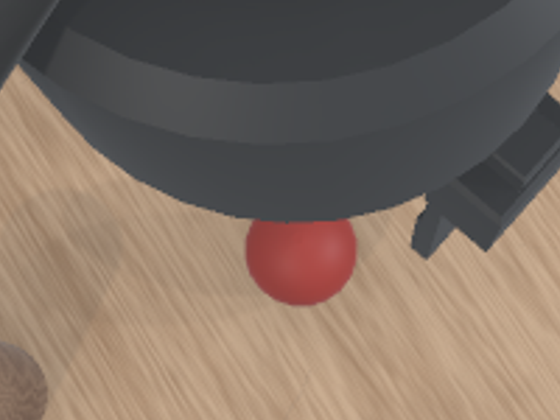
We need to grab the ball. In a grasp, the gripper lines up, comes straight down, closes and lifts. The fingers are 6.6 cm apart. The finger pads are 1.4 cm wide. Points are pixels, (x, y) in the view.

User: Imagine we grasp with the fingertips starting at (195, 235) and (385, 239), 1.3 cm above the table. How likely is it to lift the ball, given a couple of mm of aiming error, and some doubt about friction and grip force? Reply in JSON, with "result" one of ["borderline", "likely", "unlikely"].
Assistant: {"result": "likely"}
